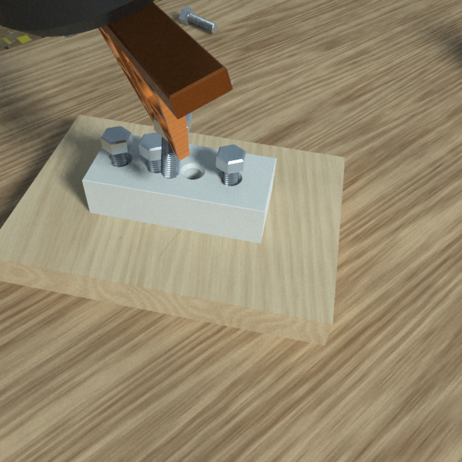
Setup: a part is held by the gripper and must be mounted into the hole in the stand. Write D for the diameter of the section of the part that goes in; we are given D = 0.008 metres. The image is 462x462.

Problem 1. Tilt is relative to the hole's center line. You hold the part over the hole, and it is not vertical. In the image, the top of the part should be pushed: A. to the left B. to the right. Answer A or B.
A
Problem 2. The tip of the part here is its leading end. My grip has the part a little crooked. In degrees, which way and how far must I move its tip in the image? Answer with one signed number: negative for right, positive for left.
-5°
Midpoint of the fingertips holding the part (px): [174, 143]
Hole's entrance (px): [192, 171]
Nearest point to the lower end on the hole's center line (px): [192, 140]
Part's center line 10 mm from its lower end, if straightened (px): [168, 153]
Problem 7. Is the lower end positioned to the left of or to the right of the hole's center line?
Left
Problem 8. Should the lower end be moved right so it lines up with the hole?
Yes
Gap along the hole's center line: 18.6 mm
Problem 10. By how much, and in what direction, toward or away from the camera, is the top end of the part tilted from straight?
12° toward the camera
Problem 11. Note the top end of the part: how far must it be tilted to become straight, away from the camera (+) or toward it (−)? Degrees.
12°
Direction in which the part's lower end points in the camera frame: [-0.14, 0.49, 0.86]
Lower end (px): [170, 171]
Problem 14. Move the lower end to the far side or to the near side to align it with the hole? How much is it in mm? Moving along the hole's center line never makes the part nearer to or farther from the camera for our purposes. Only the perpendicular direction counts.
20.6 mm to the far side
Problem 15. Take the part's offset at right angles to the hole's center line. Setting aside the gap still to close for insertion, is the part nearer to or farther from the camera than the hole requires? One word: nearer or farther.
nearer
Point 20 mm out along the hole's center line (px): [192, 137]
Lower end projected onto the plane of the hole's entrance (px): [172, 202]
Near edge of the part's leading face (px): [170, 179]
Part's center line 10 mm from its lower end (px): [171, 157]
